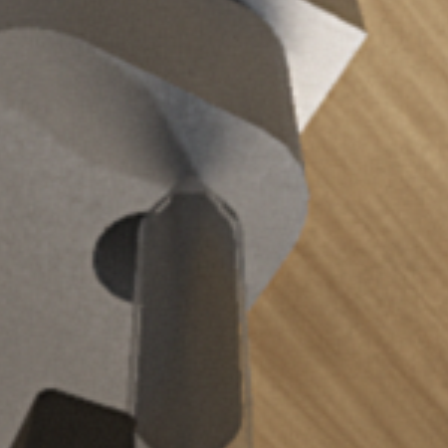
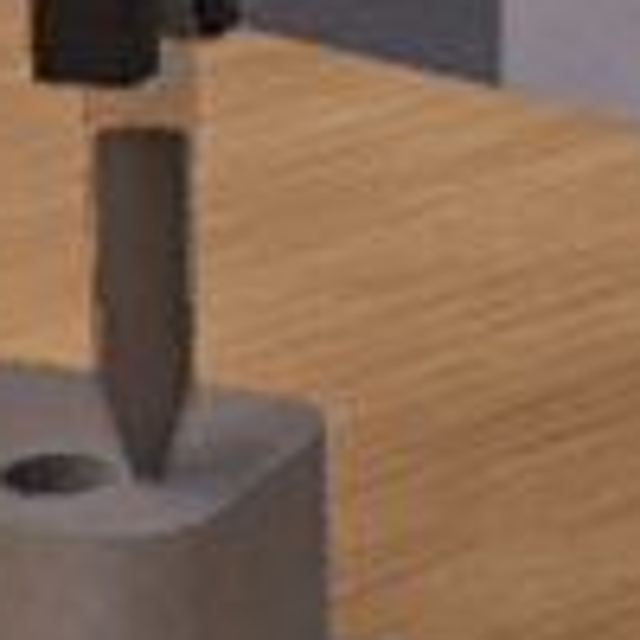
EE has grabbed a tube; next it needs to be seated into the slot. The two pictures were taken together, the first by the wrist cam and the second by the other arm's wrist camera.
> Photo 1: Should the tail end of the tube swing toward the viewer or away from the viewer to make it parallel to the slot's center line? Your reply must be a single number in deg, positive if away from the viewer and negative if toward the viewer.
1
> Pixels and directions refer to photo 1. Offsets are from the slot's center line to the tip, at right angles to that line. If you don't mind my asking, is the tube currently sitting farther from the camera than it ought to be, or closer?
closer
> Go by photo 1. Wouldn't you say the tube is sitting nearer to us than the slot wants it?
Yes
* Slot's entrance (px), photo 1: (148, 258)
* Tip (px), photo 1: (191, 186)
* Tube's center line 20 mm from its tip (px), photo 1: (190, 296)
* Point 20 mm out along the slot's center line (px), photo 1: (144, 377)
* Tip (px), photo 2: (148, 484)
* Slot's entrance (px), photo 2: (56, 475)
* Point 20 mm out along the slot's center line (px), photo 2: (46, 293)
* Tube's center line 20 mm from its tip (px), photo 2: (143, 300)
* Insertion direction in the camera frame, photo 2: [0.00, 0.89, 0.46]
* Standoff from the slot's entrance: 0.2 mm
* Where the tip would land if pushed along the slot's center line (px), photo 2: (149, 486)
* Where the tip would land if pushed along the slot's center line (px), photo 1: (191, 185)
